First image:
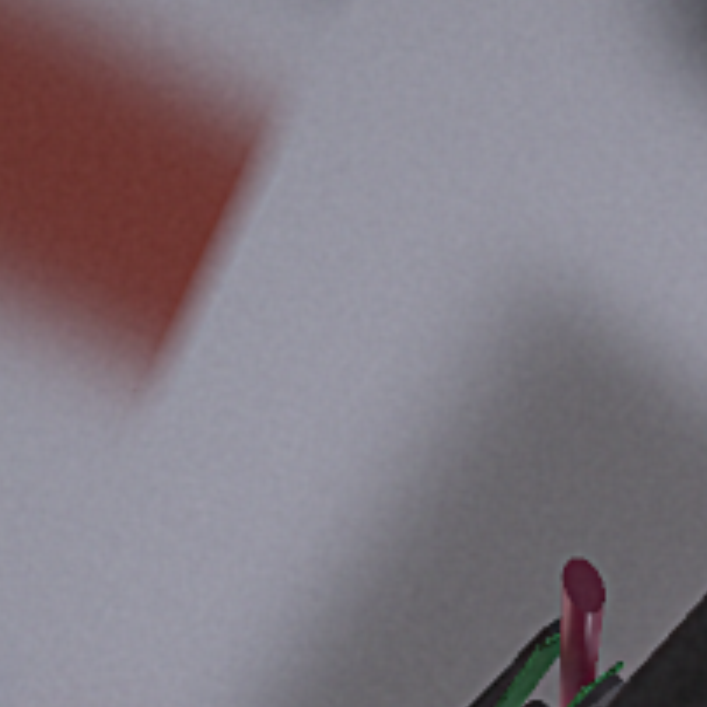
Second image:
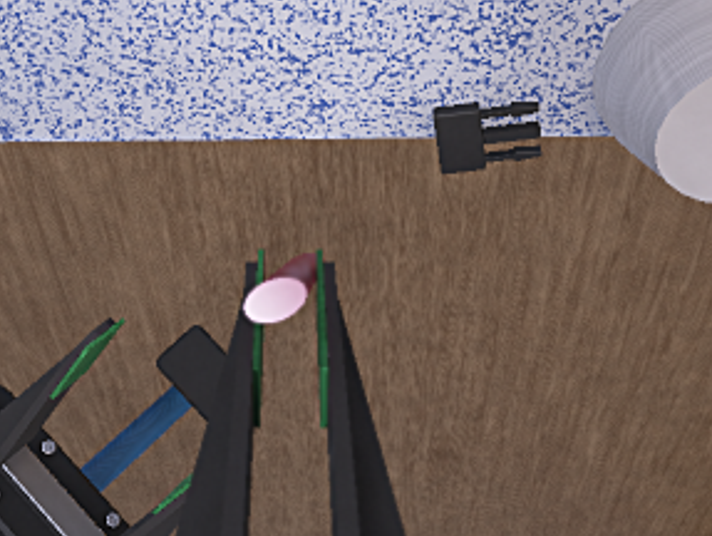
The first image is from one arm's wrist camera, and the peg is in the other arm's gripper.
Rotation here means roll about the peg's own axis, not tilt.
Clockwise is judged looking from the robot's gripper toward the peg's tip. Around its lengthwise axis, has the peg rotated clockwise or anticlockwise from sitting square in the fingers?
anticlockwise

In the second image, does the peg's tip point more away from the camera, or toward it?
away
